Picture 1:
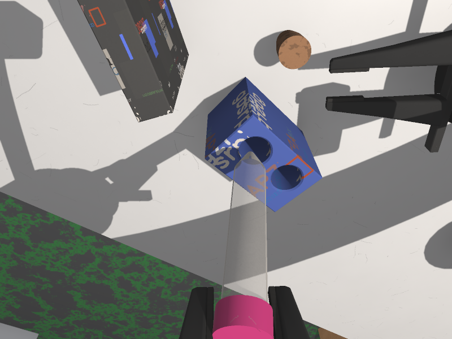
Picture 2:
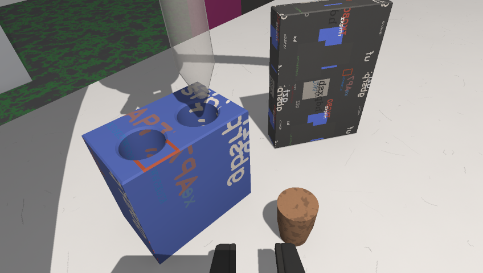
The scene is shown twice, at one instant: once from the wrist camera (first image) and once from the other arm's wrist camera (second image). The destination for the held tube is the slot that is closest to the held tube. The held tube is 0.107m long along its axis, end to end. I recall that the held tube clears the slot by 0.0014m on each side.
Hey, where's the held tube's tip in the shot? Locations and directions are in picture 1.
(250,154)

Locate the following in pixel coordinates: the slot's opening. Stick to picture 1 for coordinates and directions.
(254,152)

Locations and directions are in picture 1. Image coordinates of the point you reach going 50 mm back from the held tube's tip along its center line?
(247,216)

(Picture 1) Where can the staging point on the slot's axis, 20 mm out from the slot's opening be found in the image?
(257,170)

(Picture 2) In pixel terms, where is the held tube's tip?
(202,96)

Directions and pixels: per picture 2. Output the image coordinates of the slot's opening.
(197,112)

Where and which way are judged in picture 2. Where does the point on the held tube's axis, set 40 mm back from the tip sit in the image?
(183,9)

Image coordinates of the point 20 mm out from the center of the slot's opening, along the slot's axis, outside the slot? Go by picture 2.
(191,76)

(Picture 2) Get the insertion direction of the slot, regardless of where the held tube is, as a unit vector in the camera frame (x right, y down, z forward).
[0.04, 0.76, 0.65]

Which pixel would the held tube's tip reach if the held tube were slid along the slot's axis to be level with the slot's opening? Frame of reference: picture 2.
(204,108)

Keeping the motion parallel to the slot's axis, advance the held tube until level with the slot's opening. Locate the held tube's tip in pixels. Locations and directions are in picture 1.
(249,148)

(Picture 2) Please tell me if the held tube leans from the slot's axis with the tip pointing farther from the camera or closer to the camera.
closer

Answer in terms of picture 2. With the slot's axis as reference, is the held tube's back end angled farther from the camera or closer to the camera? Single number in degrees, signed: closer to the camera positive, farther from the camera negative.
-7

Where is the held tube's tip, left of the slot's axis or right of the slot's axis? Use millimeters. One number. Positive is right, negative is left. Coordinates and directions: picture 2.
3.6

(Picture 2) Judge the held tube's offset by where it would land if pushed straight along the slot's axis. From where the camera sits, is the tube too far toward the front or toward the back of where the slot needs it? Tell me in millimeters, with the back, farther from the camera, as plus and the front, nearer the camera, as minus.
+2.5 mm

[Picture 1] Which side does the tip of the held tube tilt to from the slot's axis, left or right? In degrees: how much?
right, 6°

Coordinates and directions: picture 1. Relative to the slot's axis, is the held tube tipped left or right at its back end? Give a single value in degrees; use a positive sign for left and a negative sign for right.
6
